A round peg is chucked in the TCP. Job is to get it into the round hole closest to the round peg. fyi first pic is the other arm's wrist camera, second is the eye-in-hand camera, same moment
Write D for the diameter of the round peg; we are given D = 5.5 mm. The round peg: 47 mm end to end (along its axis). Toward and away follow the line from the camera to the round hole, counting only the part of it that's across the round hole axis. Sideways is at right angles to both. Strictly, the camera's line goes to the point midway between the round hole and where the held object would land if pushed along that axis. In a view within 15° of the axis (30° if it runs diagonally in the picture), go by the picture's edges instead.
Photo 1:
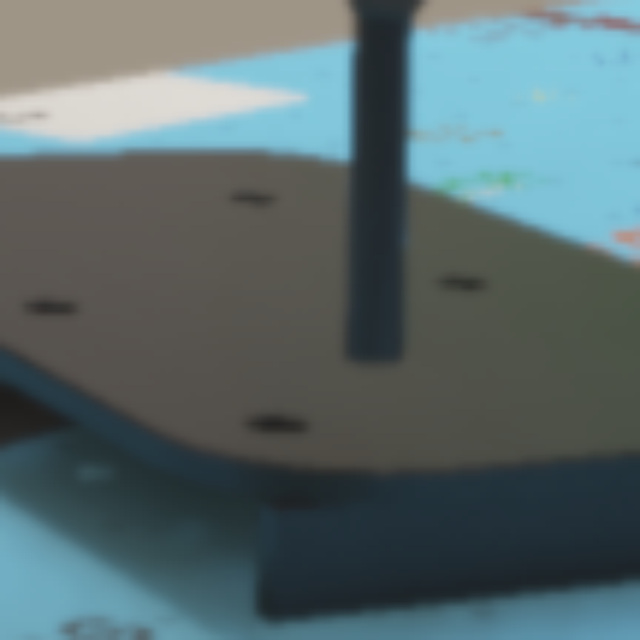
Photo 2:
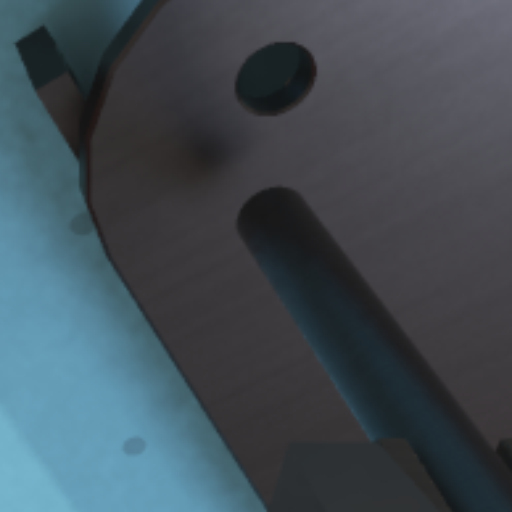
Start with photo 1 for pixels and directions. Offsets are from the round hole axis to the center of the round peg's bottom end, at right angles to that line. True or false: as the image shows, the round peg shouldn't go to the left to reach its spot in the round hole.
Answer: False
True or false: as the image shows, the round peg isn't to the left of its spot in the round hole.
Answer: True
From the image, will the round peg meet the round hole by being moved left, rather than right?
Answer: Yes
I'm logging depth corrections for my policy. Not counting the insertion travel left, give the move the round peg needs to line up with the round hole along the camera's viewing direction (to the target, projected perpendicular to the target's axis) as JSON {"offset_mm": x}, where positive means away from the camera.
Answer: {"offset_mm": 1}
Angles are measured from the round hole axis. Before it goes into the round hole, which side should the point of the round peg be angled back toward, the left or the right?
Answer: It should be angled back toward the left.
